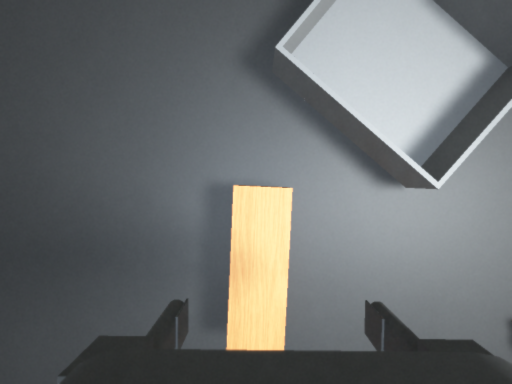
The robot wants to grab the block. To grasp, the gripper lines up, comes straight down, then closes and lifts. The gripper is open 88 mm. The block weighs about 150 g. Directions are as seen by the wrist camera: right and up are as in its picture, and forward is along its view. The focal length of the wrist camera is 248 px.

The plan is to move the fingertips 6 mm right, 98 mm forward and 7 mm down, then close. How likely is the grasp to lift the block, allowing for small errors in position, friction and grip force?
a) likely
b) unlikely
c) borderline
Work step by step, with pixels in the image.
Open fingertips: (225, 267) and (323, 268)
Their height above the table: 21 mm
Way in: clear.
The fingers overlap it by 17 mm from their tips.
Width at the pads: 48 mm
Once gripped, the pads press on it head-on.
Weight: about 150 g
Center of mass: (258, 263), 3 mm horizontally from the middle of where it's gripped
The pads can hold that.
Answer: a

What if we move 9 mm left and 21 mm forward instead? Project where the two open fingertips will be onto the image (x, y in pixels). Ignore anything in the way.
(183, 296) and (333, 298)

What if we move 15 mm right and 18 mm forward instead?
(223, 299) and (377, 300)

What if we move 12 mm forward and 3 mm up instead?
(194, 297) and (354, 298)

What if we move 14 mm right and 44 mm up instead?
(217, 227) and (393, 229)

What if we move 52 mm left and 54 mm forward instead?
(136, 277) and (258, 278)

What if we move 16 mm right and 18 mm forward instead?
(225, 299) and (379, 300)
